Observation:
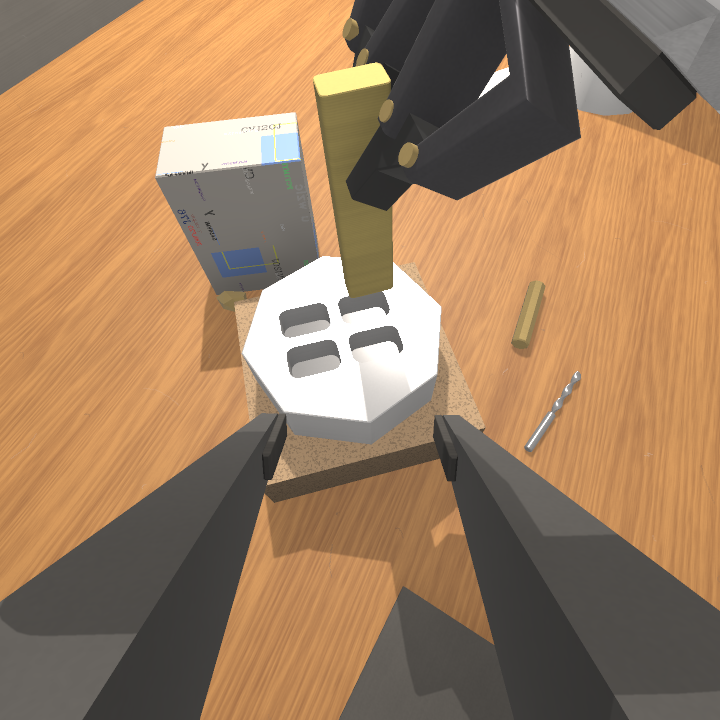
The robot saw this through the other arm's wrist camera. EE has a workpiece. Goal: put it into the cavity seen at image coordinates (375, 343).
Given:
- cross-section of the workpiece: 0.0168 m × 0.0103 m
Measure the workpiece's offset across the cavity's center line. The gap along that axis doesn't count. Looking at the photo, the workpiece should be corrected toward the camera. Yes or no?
Yes
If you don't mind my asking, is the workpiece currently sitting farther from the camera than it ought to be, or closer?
farther
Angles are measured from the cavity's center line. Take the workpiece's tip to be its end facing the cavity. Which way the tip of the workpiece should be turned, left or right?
It should be turned to the left.
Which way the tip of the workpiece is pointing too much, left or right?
It points too much to the right.
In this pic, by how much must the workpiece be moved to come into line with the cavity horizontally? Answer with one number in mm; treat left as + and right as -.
-2.2 mm
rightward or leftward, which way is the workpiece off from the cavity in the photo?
leftward
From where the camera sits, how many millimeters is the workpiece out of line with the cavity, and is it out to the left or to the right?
2.2 mm, to the left
